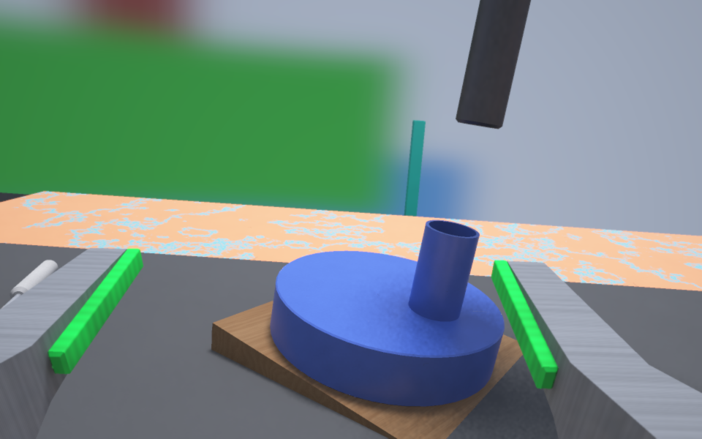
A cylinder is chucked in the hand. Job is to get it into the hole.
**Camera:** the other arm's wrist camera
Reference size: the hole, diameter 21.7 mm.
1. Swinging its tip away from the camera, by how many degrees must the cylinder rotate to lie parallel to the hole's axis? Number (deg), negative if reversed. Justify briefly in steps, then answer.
If it were straight, the cylinder would be seen about 87° from end-on
It's seen about 91° from end-on
Its back end leans 91 - 87 = 4° away from the camera, so its tip points toward the camera
Answer: 4
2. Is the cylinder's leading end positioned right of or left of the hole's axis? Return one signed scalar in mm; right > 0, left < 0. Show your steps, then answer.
Tip at (478, 125), hole at (452, 228)
Gap along the axis ≈ 46.9 mm
Pushed straight in, it lands at (453, 230)
Its miss has a component of 1.5 px right
Scale that way ≈ 2.27 px/mm
Offset = 1.5 / 2.27 = 0.7 mm
Answer: 0.7
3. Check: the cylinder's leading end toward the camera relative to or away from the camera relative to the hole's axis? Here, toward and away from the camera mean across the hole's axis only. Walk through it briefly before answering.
Tip at (478, 125), hole at (452, 228)
Gap along the axis ≈ 46.9 mm
Pushed straight in, it lands at (453, 230)
Its miss has a component of 1.6 px toward the camera
Scale that way ≈ 0.57 px/mm
Offset = 1.6 / 0.57 = 2.8 mm
Answer: Toward
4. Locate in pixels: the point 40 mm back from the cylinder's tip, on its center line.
(499, 26)
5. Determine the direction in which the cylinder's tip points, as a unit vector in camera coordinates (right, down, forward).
[-0.16, 0.96, 0.21]
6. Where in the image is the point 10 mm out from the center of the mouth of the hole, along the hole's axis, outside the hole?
(457, 207)
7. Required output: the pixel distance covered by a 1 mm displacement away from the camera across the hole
0.6
